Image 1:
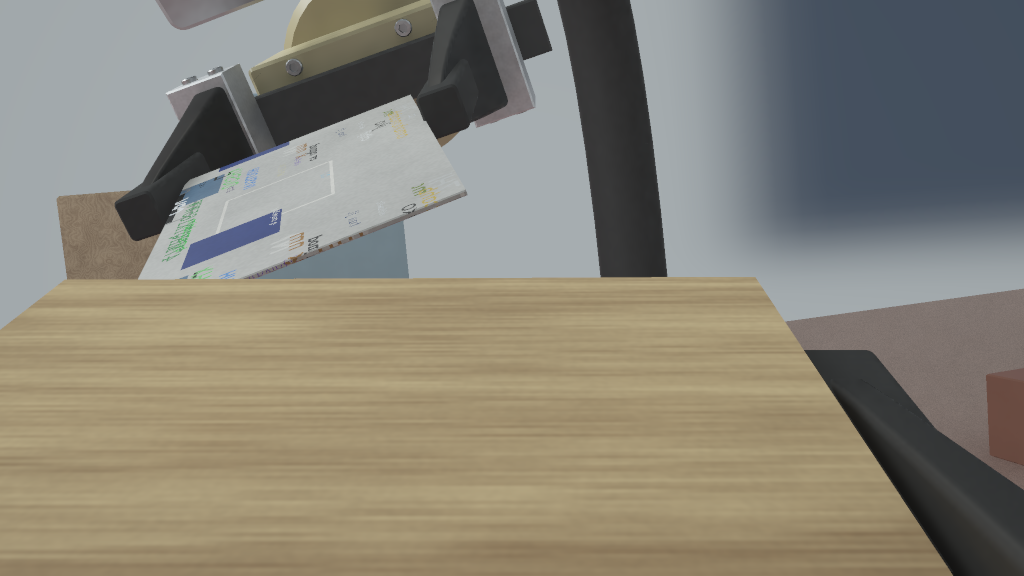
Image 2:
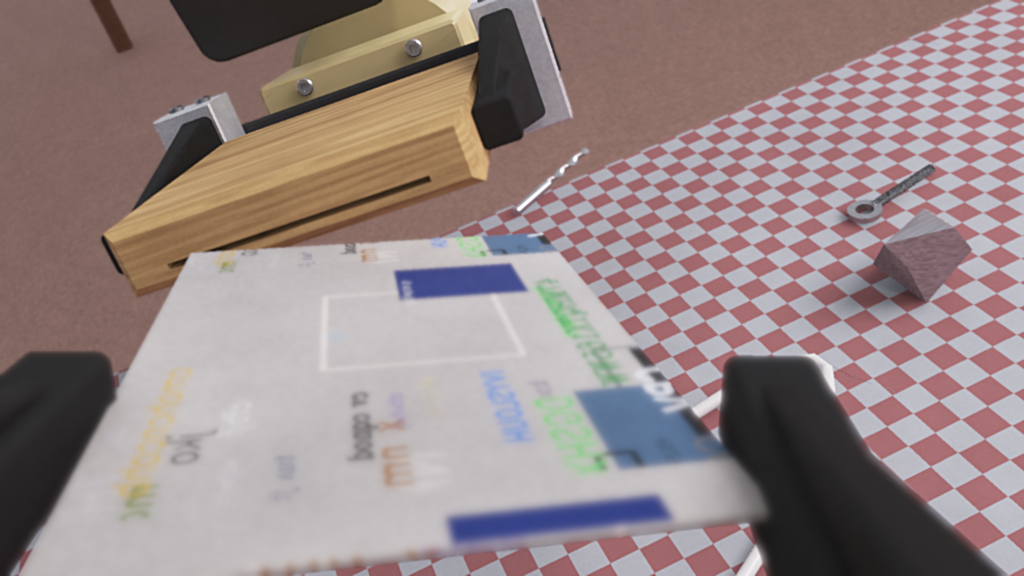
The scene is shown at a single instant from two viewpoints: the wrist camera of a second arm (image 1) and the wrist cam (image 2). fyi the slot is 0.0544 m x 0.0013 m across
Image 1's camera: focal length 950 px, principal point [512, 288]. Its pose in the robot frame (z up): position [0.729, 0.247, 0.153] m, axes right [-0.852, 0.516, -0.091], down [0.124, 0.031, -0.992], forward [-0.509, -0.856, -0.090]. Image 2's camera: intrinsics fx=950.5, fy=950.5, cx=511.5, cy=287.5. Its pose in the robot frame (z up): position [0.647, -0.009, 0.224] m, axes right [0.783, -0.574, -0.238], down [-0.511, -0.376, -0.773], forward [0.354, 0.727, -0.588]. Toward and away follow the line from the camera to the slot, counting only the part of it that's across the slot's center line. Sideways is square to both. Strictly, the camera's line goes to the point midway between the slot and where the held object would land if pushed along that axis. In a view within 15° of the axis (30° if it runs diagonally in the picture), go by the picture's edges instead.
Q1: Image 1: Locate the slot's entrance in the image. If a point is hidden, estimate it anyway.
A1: [412, 354]

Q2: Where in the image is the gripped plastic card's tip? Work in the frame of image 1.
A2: [292, 261]

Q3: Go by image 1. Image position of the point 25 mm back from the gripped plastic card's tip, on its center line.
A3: [295, 213]

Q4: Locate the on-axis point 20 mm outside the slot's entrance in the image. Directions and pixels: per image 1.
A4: [428, 290]

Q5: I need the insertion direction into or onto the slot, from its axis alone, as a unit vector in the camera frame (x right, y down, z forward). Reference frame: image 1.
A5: [-0.01, 0.36, -0.93]

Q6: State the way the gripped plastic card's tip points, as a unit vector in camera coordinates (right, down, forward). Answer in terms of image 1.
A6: [0.19, 0.35, -0.92]

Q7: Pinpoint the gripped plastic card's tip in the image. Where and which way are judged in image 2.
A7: [372, 245]

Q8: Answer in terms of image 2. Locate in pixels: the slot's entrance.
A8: [296, 223]

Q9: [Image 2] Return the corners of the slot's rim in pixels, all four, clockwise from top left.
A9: [171, 262], [424, 177], [426, 183], [174, 268]

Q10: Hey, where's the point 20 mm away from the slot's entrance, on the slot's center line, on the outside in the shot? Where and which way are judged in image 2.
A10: [270, 259]

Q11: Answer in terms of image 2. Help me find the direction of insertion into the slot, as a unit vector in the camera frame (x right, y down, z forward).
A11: [0.01, -0.36, 0.93]

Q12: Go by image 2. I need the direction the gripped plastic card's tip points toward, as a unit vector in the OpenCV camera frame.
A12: [-0.18, -0.30, 0.94]

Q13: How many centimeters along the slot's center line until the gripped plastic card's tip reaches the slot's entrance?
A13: 3.22 cm

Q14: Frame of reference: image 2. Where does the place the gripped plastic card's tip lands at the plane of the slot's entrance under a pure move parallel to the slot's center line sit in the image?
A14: [398, 189]

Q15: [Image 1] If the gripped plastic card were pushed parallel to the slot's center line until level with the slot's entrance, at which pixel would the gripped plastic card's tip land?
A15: [228, 355]

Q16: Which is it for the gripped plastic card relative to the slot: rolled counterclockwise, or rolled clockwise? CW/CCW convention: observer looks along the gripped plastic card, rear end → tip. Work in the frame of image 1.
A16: Clockwise

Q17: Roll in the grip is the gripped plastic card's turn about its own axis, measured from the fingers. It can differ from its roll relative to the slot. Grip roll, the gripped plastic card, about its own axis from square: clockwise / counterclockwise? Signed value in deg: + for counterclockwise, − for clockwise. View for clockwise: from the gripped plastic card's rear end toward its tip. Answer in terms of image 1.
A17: 0

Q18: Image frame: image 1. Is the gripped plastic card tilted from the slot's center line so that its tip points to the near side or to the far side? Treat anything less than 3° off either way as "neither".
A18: Near side

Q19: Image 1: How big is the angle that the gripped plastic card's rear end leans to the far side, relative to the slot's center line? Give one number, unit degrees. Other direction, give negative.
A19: 5

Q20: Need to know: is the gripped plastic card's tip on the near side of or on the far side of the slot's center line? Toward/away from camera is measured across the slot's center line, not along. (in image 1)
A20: Far side

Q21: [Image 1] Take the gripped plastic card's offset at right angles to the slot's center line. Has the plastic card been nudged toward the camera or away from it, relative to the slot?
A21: Away from it

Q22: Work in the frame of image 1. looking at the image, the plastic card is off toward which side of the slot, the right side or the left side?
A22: the left side
